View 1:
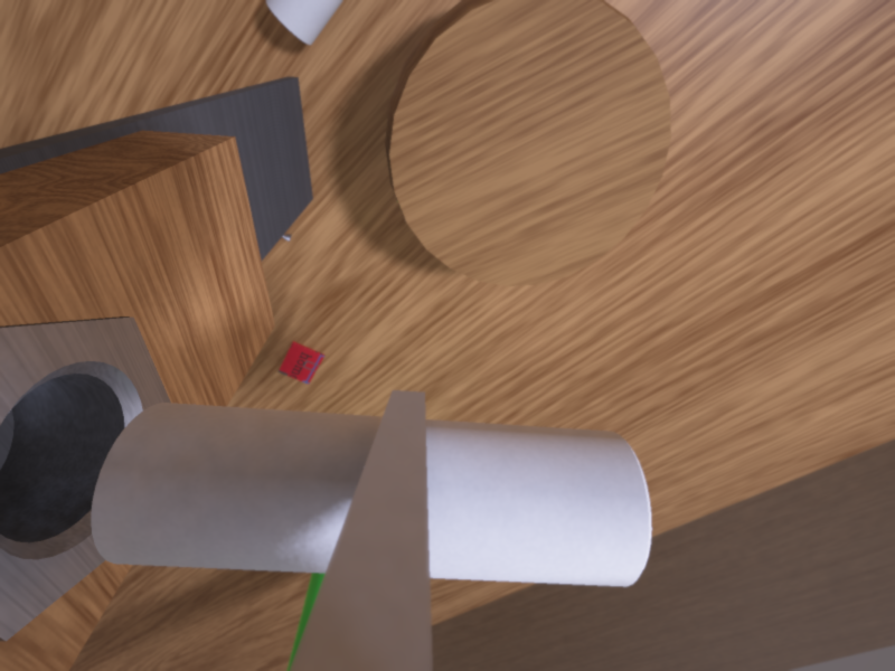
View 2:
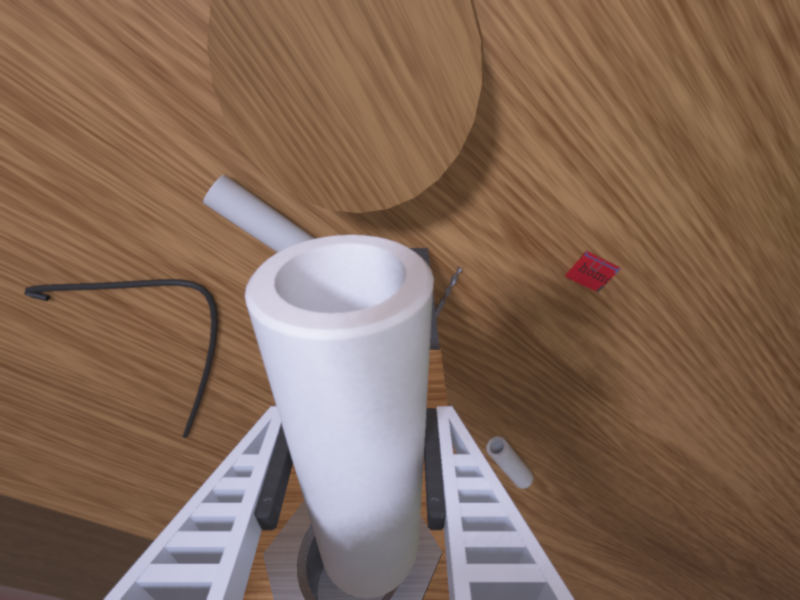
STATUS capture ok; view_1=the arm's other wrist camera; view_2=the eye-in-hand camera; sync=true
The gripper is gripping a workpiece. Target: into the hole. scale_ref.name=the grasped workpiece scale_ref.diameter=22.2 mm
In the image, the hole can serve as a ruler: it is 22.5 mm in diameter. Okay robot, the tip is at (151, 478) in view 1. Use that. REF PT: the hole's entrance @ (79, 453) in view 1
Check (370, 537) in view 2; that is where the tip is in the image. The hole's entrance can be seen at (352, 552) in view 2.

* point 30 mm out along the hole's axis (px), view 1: (294, 461)
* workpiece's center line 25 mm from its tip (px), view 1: (321, 487)
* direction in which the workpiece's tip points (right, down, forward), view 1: [-1.00, -0.08, -0.05]
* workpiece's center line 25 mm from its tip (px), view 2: (363, 478)
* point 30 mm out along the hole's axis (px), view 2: (336, 486)
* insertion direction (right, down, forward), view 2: [0.03, 0.82, 0.57]
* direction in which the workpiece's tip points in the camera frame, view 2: [0.00, 0.82, 0.57]
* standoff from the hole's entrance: 8 mm
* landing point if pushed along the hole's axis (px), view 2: (372, 553)
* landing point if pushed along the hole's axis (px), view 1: (94, 476)

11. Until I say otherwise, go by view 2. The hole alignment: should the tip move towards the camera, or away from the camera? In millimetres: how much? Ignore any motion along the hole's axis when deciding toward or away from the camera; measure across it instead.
2 mm away

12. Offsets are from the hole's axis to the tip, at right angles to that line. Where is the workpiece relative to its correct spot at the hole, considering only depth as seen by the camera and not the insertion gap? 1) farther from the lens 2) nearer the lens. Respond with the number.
2

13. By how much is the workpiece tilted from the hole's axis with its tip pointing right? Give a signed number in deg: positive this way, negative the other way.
-1

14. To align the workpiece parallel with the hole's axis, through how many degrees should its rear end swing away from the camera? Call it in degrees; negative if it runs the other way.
1
